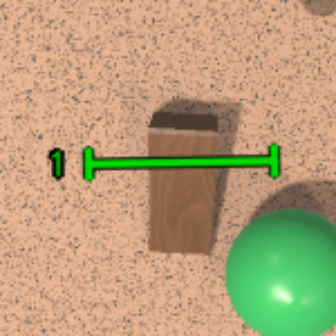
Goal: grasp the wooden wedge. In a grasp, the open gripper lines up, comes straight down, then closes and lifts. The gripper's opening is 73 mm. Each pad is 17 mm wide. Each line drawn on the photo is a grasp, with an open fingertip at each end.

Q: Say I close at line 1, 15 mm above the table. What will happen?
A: It's held firmly, and lifts cleanly.
